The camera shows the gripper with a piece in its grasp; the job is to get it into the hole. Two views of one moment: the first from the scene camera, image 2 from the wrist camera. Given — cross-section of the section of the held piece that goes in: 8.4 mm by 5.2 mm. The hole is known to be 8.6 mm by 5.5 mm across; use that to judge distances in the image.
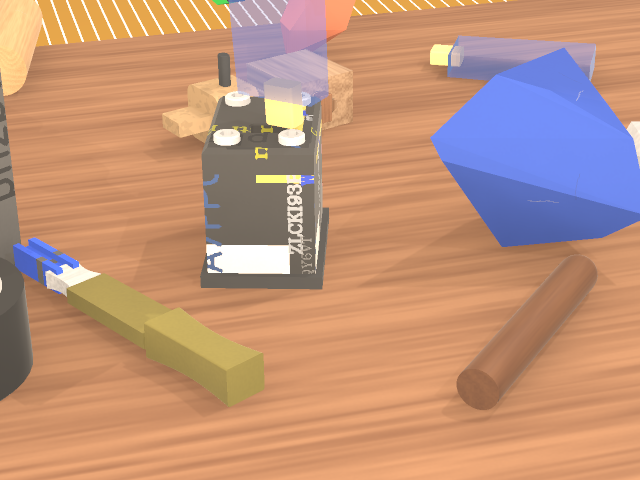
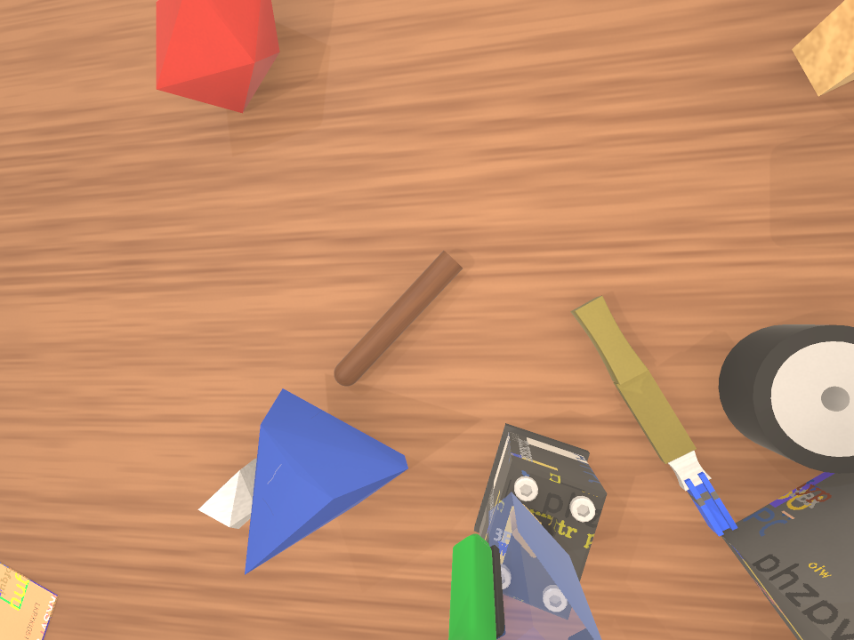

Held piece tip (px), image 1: (284, 123)
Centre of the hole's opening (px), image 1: (267, 128)
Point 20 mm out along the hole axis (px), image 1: (265, 49)
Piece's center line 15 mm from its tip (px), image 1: (280, 64)
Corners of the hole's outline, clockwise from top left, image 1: (250, 124), (286, 124), (284, 132), (248, 132)
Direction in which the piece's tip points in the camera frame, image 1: [0.05, 0.90, 0.44]
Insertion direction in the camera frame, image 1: [0.01, 0.90, 0.44]
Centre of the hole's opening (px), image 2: (540, 523)
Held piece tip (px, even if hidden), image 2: (525, 519)
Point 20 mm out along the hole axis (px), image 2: (549, 565)
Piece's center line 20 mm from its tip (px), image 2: (534, 562)
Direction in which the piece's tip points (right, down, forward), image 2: [0.12, 0.00, 0.99]
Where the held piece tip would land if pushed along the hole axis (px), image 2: (525, 517)
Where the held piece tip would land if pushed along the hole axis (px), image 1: (285, 128)
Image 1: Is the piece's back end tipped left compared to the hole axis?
Yes
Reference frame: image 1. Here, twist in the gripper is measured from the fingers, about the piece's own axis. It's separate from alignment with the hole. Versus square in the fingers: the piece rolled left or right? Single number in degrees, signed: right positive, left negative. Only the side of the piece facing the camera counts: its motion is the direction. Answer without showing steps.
-2
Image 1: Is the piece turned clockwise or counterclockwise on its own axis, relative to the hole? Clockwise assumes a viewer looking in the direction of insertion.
Clockwise
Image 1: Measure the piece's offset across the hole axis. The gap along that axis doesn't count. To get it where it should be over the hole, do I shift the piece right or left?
left
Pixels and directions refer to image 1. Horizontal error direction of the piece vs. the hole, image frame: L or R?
R
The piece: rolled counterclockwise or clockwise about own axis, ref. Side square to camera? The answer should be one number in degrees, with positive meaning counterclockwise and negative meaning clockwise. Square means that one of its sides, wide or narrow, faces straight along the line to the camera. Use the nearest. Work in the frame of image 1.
-36
